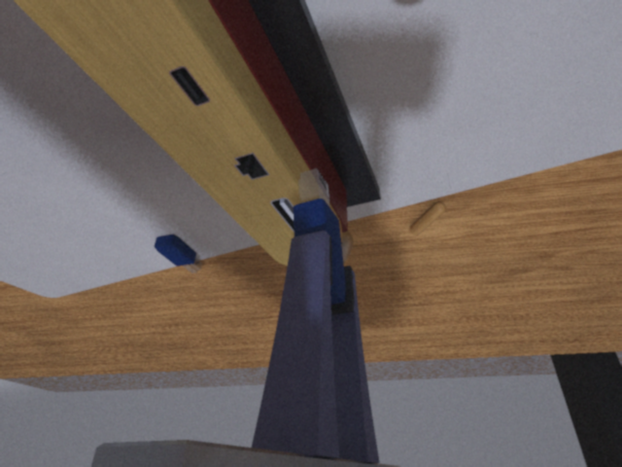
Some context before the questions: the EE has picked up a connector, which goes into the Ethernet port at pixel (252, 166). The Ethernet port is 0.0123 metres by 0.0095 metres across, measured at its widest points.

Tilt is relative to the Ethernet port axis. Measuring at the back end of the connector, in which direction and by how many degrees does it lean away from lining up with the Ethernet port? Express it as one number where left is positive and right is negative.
-5°

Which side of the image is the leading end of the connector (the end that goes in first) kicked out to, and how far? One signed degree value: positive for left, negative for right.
5°

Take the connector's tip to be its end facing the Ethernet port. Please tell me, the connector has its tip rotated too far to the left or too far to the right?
Too far to the left.

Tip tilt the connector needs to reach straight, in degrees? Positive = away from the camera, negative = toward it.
+5°

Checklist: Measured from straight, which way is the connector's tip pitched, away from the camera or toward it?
The tip is pitched 5° toward the camera.

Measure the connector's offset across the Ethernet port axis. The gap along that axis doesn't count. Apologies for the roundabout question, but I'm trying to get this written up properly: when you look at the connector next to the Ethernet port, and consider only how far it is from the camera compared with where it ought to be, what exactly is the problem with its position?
It's too close to the camera

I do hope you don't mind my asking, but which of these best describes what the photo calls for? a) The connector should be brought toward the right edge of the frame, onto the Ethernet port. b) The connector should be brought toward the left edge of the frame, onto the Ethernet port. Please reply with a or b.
b

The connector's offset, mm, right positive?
24.0 mm
